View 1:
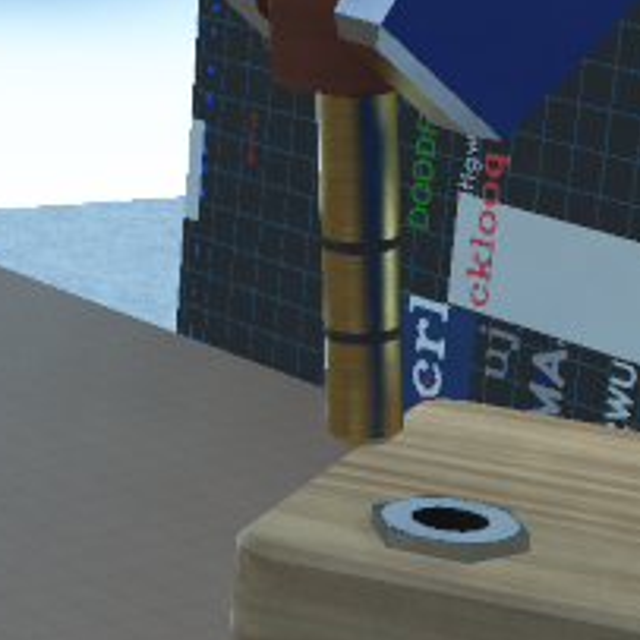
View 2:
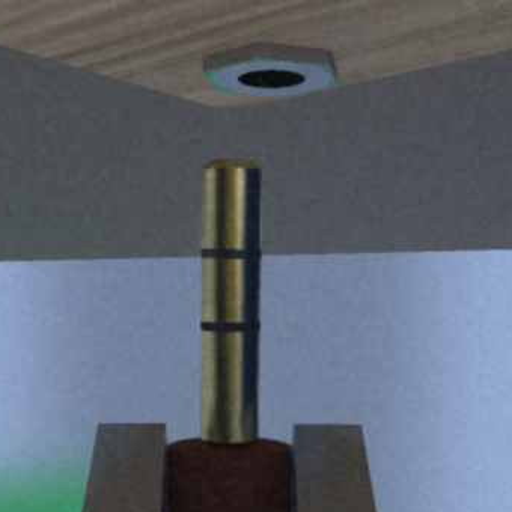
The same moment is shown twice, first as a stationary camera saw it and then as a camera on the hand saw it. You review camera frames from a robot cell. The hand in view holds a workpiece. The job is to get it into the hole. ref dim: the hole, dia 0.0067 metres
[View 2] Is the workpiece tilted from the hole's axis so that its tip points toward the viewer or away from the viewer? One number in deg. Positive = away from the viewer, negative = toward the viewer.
-7.7

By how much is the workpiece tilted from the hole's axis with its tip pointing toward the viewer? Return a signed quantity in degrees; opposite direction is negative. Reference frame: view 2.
7.7

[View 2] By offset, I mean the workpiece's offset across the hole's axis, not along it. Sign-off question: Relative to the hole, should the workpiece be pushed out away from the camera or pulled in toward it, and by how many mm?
In toward the camera, 7 mm

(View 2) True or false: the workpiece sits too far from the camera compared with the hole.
True

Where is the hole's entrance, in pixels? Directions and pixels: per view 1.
(450, 519)

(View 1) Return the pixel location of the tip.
(365, 437)

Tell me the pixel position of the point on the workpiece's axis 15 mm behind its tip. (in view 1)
(361, 262)

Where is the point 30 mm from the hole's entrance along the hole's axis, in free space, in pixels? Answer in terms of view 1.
(489, 164)

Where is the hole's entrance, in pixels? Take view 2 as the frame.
(271, 78)

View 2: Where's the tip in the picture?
(231, 160)

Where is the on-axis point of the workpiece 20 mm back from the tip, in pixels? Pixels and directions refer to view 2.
(230, 353)

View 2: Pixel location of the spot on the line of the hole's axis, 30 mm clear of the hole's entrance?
(269, 387)

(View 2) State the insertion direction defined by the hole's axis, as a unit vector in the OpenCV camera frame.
[0.01, -1.00, -0.04]

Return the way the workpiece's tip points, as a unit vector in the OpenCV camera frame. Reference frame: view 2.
[0.01, -0.98, -0.18]

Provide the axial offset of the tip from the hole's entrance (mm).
6

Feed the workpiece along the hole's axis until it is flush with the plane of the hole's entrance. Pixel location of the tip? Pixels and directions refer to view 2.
(232, 97)

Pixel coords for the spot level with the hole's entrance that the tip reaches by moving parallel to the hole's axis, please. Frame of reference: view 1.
(358, 511)
